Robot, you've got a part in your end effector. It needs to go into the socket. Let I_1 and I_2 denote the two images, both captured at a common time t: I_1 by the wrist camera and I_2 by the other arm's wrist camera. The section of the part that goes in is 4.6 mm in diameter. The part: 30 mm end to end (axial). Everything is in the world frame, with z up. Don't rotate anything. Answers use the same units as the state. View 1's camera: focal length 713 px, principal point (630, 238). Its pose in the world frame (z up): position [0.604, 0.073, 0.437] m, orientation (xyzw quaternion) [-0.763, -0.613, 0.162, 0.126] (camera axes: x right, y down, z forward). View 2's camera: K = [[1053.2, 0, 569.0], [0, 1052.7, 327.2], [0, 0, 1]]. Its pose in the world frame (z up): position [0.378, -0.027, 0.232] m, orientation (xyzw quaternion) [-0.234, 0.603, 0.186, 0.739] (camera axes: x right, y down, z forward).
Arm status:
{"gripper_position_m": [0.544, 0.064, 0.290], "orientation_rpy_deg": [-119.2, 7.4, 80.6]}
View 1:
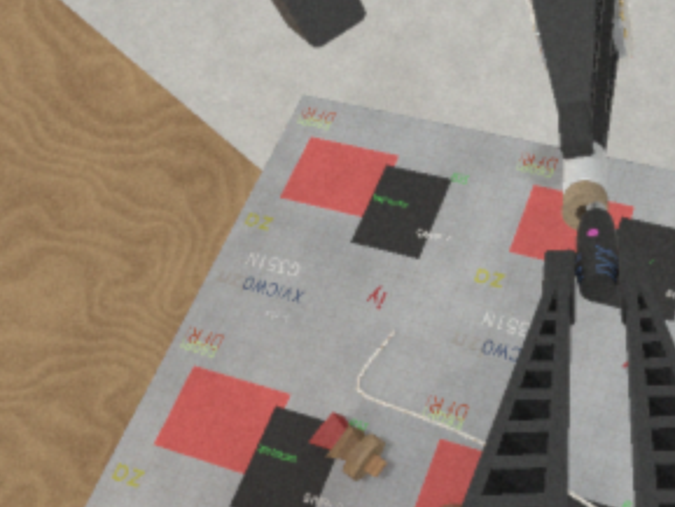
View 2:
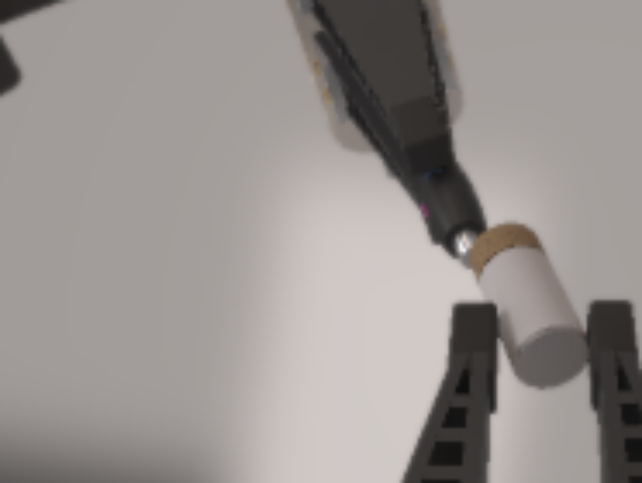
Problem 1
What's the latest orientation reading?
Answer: [-119.2, 7.4, 80.6]
